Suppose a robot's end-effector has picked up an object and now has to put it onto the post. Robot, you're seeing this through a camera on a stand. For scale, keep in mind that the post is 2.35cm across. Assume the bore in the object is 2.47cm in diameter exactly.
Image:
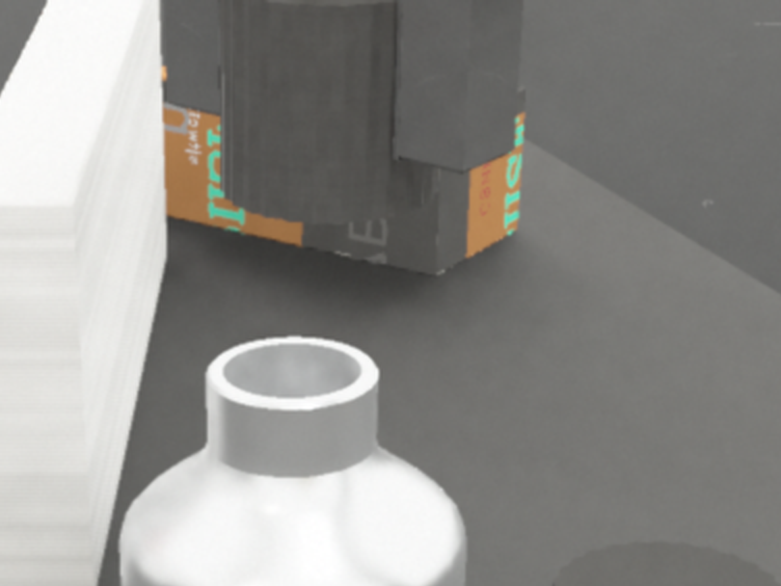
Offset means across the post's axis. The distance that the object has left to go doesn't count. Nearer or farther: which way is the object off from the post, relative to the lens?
Farther

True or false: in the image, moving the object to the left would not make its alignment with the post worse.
True

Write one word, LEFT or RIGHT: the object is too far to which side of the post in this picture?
RIGHT

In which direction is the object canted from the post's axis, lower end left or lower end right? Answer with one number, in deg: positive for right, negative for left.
-0.9

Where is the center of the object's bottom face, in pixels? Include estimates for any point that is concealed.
[328, 187]

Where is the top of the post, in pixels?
[292, 370]

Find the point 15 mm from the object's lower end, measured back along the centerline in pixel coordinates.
[331, 75]

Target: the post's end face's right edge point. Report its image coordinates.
[374, 369]

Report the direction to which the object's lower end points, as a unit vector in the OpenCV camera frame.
[0.03, 0.86, 0.51]

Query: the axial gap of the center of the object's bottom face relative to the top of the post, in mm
24

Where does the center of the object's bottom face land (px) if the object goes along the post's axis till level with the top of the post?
[326, 353]

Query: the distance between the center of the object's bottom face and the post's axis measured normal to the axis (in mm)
7

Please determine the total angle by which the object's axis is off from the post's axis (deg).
0.9
